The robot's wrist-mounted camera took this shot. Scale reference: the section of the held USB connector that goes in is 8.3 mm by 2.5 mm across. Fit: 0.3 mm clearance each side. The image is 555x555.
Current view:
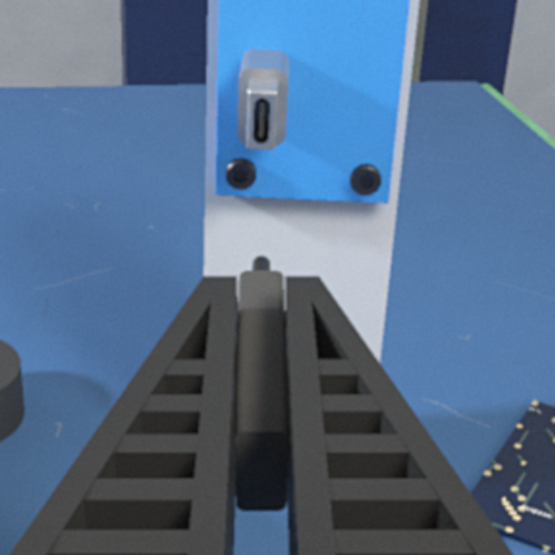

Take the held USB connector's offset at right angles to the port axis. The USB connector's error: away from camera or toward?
Away from the camera.

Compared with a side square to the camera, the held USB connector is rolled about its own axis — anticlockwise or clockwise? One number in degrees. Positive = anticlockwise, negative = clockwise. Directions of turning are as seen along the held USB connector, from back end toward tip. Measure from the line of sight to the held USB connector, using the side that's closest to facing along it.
0
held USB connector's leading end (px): (261, 281)
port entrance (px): (261, 121)
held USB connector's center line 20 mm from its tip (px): (261, 357)
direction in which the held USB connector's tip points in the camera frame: [0.00, -0.52, 0.85]
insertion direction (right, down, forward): [0.02, -0.50, 0.86]

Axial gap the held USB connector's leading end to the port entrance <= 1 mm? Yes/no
no
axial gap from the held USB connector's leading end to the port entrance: 64.2 mm
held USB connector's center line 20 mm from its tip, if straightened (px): (257, 354)
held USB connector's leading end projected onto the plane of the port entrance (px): (269, 130)
